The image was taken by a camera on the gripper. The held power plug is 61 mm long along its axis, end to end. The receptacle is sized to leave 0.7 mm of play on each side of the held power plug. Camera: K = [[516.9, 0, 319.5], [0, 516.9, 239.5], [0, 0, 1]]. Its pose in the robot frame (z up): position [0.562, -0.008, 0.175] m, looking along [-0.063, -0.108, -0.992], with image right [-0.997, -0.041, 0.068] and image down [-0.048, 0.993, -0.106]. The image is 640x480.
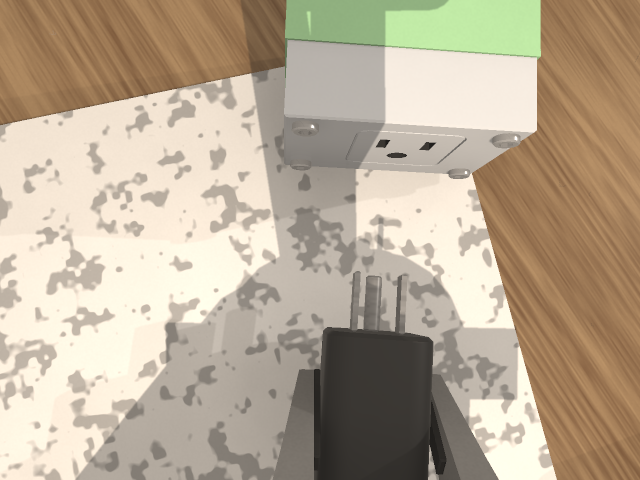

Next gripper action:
Twist the held power plug 2 degrees clockwise, as seen from its tail end. Shift the held power plug 6 mm right and 1 mm to the near side. Then guide it straight in.
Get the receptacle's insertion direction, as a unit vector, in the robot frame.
[0.00, -1.00, 0.00]
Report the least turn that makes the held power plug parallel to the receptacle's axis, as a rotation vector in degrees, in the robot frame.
[-2, 0, 2]
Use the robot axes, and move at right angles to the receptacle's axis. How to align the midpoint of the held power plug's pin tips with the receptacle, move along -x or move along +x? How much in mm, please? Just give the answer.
6 mm -x
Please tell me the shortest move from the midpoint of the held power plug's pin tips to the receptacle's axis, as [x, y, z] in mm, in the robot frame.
[-5.6, 0.0, 2.4]
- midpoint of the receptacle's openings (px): [401, 150]
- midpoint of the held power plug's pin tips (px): [377, 274]
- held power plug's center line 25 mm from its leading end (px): [372, 363]
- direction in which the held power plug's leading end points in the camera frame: [0.07, -0.99, 0.14]
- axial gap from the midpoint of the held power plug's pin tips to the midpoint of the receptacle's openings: 36 mm
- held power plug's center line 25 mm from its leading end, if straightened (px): [374, 363]
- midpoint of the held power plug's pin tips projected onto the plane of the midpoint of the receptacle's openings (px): [380, 151]
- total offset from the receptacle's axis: 6 mm
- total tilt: 2 degrees
